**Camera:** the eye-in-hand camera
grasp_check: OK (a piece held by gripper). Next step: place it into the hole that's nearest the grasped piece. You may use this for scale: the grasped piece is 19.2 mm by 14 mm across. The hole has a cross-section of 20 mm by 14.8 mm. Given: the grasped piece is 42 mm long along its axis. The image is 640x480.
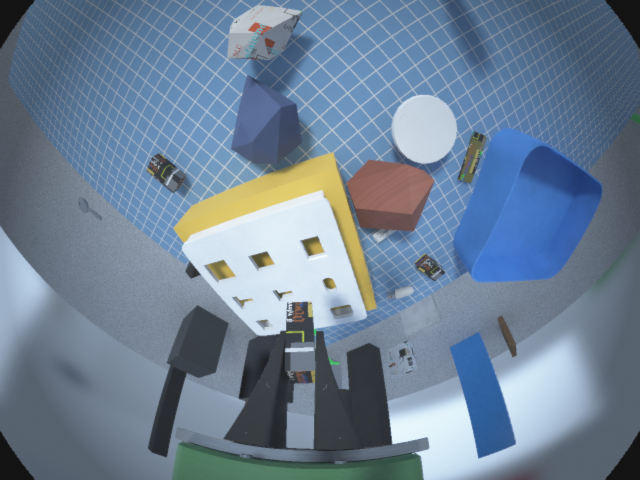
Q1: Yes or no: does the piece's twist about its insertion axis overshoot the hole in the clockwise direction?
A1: Yes

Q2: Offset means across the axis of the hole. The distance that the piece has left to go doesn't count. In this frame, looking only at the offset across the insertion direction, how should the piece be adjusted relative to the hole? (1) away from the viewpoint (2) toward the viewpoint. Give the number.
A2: 1

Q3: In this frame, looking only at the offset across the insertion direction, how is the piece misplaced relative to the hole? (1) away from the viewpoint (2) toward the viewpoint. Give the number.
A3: 2

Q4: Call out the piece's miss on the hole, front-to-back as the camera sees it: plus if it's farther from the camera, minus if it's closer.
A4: -2.9 mm

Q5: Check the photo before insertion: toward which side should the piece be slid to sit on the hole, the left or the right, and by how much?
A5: The right, 6.0 mm

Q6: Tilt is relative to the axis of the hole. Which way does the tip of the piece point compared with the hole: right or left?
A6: Left

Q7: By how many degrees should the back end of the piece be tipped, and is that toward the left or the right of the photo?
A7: 3°, toward the left.
